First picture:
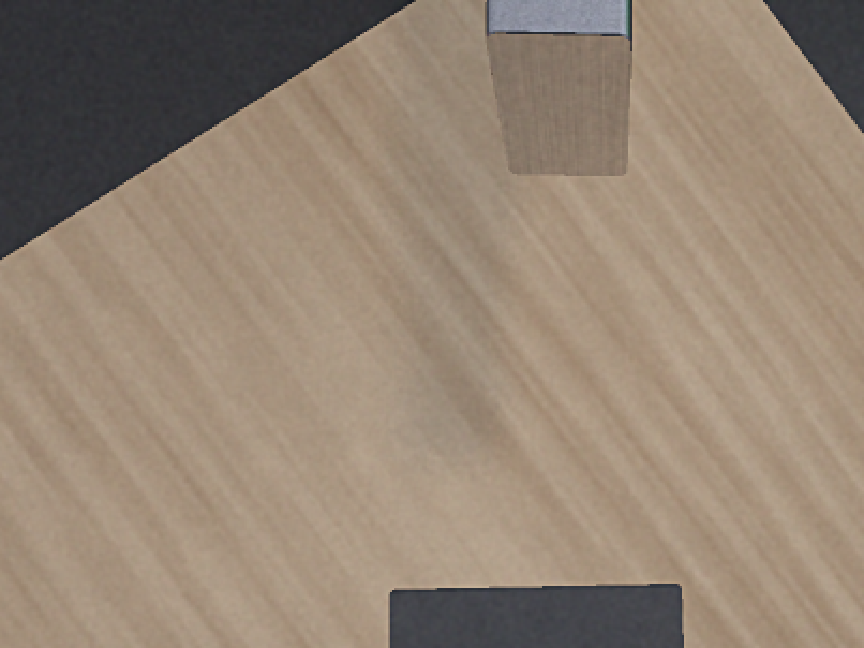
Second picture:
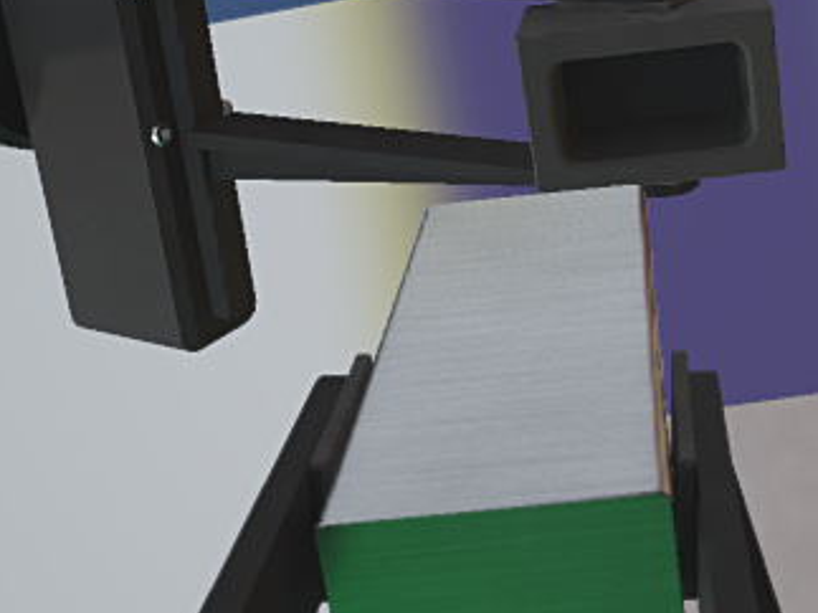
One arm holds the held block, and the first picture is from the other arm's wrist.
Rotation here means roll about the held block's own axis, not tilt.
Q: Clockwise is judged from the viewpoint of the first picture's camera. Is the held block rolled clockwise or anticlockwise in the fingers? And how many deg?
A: Clockwise, 5°

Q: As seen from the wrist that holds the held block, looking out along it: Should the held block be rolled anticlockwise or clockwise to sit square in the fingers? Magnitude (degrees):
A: Clockwise, 5°

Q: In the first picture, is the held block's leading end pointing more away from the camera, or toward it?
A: Toward

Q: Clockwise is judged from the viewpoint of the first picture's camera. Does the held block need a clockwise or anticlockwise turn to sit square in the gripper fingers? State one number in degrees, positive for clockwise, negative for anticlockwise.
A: -5
